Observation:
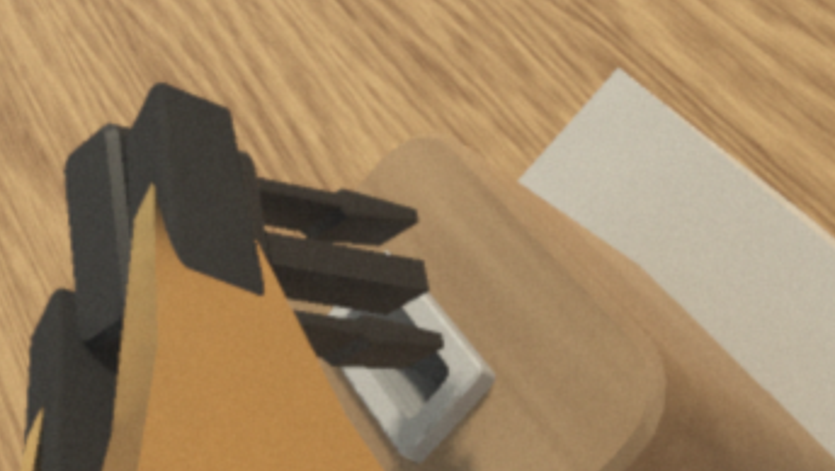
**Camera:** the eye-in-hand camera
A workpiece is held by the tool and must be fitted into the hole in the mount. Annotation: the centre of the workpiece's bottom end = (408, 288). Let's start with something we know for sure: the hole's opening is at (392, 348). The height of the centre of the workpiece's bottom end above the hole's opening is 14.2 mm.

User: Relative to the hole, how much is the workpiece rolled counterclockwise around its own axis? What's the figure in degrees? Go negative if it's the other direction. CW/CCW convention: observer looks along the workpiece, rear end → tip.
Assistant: -32
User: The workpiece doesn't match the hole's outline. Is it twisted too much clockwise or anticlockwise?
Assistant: clockwise
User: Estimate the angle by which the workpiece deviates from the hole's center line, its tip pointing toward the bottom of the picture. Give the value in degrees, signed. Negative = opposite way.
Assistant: -16
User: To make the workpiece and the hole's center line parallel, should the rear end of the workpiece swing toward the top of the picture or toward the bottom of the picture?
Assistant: up
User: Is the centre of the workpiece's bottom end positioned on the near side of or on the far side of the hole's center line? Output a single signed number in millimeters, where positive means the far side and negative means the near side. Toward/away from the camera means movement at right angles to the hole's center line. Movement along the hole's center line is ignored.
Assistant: -12.0
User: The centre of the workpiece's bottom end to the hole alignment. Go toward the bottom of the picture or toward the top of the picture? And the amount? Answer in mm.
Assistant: down, 7.2 mm
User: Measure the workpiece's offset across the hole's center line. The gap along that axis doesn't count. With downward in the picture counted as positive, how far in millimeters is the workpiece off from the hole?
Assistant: -7.2 mm
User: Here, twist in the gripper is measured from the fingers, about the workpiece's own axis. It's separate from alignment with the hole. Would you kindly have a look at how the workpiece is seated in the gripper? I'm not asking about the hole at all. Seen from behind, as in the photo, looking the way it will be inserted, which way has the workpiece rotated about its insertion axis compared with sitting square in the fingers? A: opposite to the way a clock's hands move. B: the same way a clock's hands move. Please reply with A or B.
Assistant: B
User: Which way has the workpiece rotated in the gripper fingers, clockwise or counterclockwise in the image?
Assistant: Clockwise
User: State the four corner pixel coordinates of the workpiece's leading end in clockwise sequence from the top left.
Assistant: (374, 233), (416, 207), (445, 347), (400, 370)
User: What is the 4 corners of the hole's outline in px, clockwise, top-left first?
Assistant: (379, 277), (453, 372), (407, 424), (336, 325)
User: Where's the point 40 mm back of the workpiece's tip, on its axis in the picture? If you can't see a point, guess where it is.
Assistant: (120, 238)
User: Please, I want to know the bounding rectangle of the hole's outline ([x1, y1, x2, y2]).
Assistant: [336, 277, 453, 424]
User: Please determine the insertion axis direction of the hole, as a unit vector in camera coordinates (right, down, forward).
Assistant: [0.73, 0.44, 0.52]
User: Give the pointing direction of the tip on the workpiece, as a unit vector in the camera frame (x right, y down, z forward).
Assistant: [0.85, 0.19, 0.49]
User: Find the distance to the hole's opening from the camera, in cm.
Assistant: 22.3 cm
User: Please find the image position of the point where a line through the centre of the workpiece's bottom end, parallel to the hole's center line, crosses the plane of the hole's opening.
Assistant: (483, 333)
